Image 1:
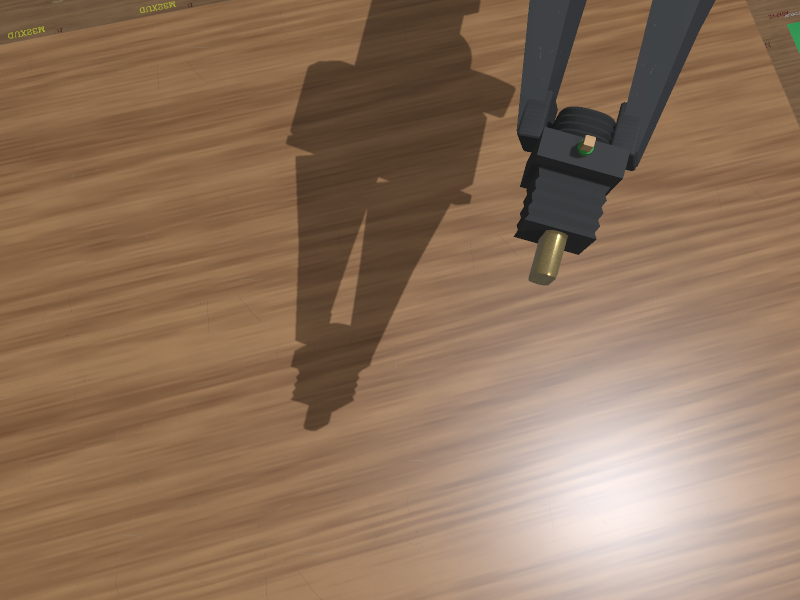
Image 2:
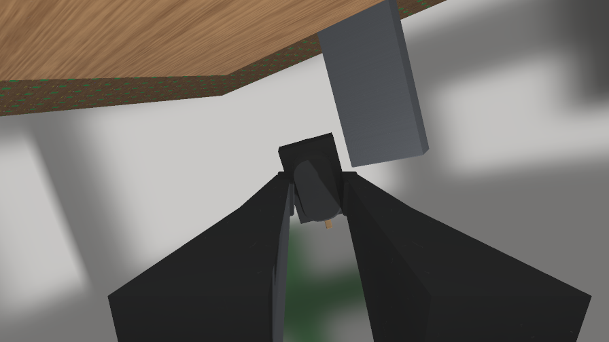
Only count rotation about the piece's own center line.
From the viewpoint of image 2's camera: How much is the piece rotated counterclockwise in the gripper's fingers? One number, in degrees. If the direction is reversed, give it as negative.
+16
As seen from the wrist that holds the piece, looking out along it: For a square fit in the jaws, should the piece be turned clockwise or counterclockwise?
Clockwise
